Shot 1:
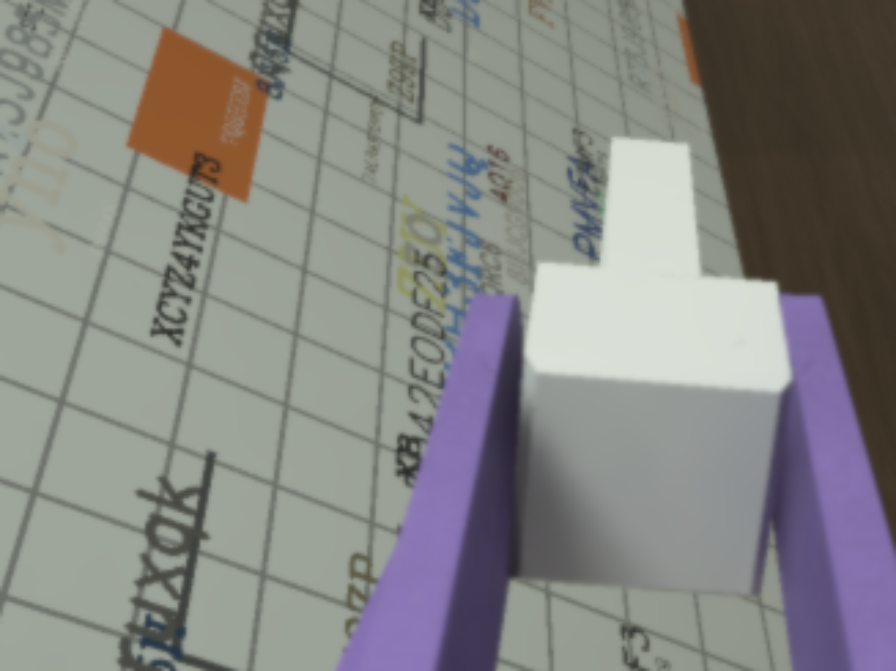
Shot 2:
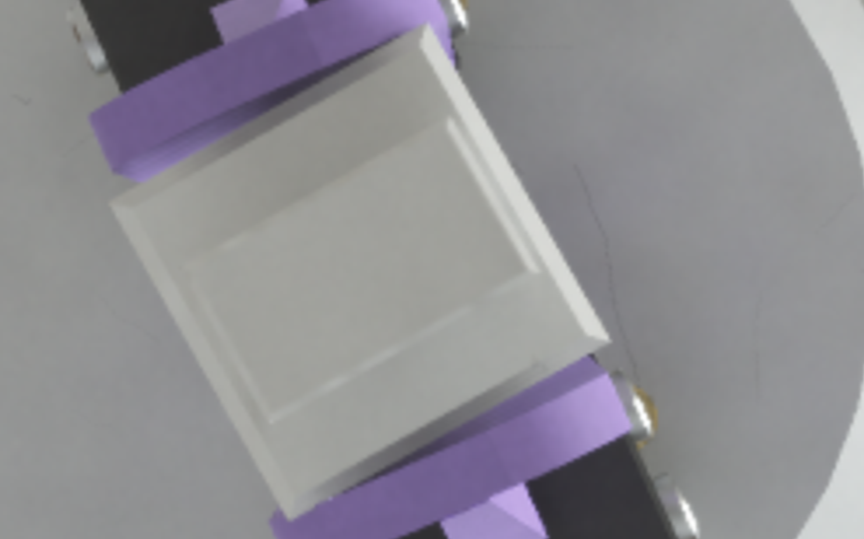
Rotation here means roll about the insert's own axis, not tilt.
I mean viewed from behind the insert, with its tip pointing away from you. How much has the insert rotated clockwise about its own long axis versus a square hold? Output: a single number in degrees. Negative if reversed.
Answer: 5
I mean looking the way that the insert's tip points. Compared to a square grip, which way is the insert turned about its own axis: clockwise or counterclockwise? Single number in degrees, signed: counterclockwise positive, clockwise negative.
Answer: -5
